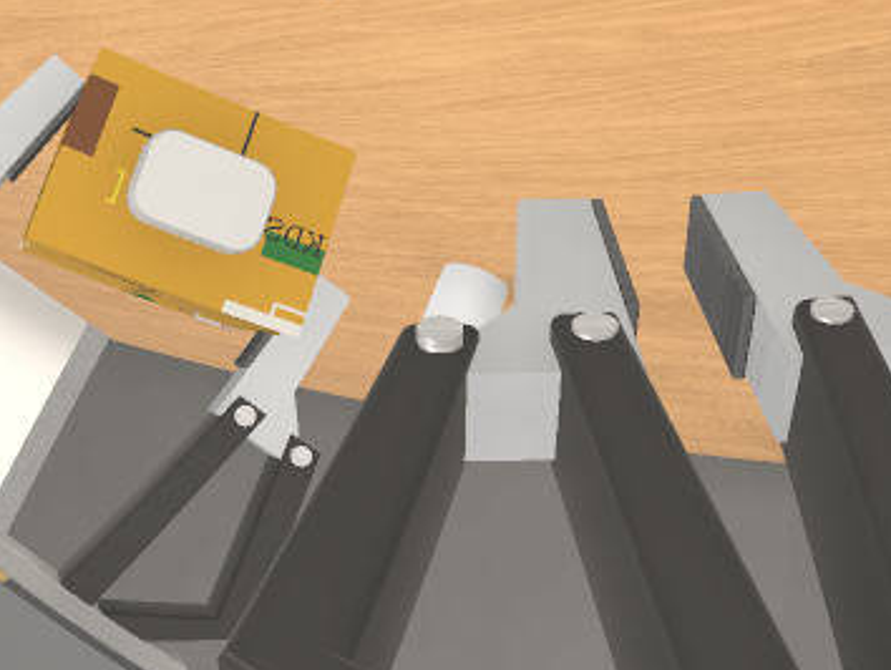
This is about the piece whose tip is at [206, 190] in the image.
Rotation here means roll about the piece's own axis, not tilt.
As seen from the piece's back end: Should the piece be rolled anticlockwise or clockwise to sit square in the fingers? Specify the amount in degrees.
19° anticlockwise
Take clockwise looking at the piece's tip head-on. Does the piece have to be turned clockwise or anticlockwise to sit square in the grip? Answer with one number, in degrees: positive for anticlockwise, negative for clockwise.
-19
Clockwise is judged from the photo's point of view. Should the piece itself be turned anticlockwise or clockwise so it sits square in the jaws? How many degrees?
19° clockwise
